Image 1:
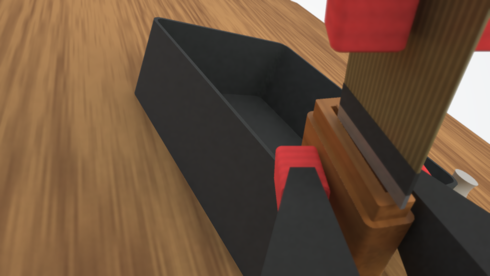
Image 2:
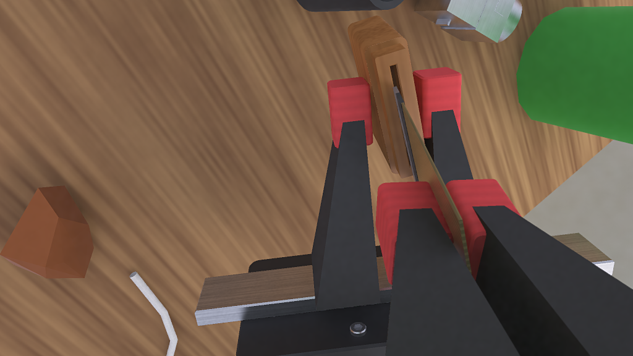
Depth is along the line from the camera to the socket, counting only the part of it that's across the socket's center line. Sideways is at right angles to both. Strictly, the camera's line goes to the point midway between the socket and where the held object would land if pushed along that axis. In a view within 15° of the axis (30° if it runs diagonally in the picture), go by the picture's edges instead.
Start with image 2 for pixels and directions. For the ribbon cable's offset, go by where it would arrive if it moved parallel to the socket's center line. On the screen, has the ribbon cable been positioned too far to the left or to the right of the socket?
It has been positioned too far to the right.

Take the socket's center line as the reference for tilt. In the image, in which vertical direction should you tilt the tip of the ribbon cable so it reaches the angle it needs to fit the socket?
Down

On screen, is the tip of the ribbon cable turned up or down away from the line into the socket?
up

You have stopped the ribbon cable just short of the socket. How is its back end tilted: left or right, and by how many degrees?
Left, 4°

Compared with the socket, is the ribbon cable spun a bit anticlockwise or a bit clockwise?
anticlockwise

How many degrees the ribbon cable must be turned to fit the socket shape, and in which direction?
2° clockwise

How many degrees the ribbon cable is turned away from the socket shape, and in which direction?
2° counterclockwise

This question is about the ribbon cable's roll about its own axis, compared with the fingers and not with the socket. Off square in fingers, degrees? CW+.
-16°

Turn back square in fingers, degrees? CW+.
+16°

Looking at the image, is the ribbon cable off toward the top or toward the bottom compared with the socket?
It's off toward the bottom of the image.

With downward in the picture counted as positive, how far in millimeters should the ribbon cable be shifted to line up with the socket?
-5 mm

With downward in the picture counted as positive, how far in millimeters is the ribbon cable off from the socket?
+5 mm
